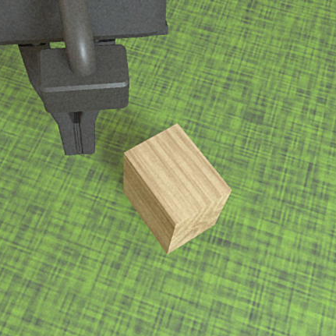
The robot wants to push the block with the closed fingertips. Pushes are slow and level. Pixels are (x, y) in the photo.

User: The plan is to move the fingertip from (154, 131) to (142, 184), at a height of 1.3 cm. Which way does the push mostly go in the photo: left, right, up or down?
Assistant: down

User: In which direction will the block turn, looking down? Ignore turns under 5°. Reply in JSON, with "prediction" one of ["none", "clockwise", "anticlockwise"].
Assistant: {"prediction": "anticlockwise"}
